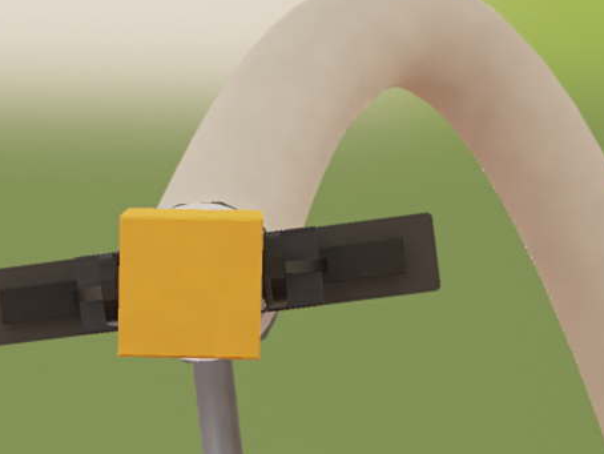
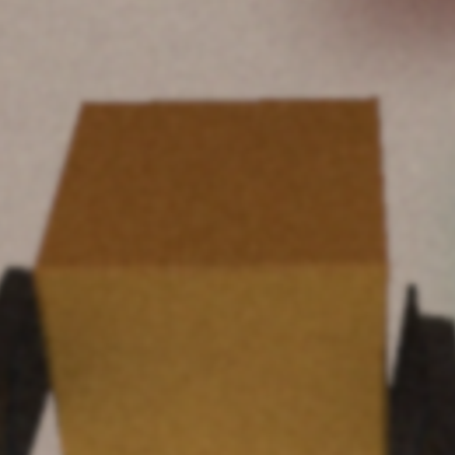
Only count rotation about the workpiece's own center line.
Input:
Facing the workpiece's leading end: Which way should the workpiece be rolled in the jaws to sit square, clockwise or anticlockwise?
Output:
anticlockwise
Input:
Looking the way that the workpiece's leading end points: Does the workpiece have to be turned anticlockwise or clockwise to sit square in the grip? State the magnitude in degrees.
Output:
8.4° clockwise
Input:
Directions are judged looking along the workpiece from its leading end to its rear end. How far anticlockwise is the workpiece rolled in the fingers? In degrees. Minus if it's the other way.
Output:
-8.4
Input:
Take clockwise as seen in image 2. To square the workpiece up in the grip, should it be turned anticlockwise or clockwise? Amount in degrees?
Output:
8.4° clockwise
